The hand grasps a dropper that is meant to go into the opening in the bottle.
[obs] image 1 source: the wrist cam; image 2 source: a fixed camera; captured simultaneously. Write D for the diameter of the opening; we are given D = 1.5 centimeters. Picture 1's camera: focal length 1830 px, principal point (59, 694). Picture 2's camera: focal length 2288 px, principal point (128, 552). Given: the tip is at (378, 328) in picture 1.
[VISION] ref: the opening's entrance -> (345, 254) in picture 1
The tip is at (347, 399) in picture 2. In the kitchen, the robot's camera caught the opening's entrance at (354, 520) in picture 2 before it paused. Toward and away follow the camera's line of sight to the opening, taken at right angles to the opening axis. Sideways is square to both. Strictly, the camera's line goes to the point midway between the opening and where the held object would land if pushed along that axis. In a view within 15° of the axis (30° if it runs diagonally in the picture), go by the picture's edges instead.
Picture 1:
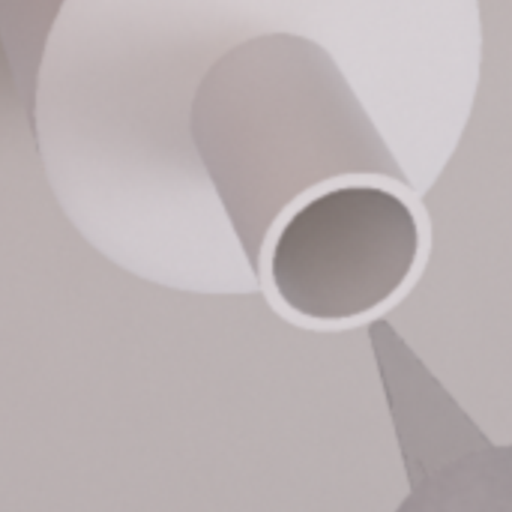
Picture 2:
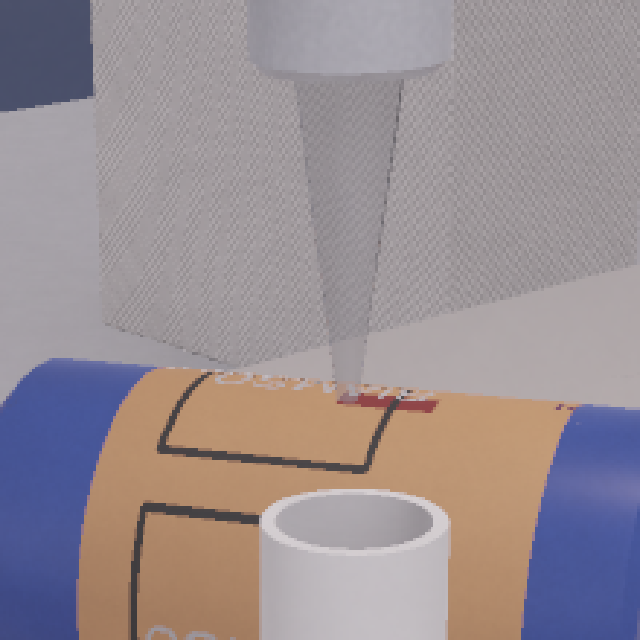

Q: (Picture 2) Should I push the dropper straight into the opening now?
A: Yes. It's lined up and straight, so slide it straight in.
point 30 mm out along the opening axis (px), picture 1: (437, 428)
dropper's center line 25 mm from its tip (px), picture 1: (461, 485)
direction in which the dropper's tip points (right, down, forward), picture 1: [-0.16, -0.69, 0.71]
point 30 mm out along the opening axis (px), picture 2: (356, 209)
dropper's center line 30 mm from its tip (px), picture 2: (349, 73)
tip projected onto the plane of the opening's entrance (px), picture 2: (346, 522)
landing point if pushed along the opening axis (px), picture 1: (343, 262)
